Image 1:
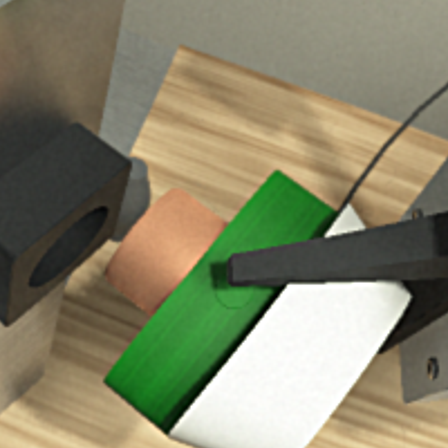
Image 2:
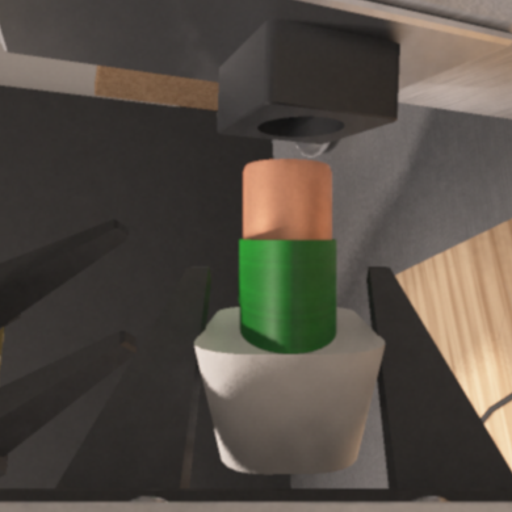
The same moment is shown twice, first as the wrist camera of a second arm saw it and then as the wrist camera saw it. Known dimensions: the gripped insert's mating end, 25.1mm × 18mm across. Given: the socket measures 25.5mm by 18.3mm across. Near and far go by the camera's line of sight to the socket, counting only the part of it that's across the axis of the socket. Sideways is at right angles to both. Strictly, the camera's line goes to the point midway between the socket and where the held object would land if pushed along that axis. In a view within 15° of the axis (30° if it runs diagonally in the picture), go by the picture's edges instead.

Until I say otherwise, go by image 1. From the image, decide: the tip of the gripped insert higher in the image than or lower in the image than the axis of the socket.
Higher
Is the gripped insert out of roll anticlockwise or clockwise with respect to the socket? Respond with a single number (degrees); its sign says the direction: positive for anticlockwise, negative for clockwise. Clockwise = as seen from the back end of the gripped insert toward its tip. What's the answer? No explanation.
21.4
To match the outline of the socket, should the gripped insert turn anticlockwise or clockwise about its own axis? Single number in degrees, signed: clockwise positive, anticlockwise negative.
21.4
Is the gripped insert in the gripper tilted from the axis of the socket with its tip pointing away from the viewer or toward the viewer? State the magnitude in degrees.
Toward, 2.0°
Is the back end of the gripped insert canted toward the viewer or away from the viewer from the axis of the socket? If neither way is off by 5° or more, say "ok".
ok
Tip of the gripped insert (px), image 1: (141, 231)
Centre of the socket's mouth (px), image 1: (69, 247)
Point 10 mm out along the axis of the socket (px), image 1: (104, 275)
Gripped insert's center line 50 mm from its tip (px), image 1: (329, 377)
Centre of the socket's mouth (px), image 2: (299, 127)
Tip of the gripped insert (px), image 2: (287, 167)
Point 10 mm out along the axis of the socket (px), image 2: (298, 172)
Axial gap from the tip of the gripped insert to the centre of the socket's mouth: 10 mm
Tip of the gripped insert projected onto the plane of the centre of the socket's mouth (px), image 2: (289, 116)
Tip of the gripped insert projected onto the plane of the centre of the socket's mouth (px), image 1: (104, 203)
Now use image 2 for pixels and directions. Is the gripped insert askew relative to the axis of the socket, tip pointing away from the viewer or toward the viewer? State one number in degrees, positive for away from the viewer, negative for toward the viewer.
0.3
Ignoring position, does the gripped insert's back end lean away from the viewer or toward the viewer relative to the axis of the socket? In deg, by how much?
Toward, 0.3°
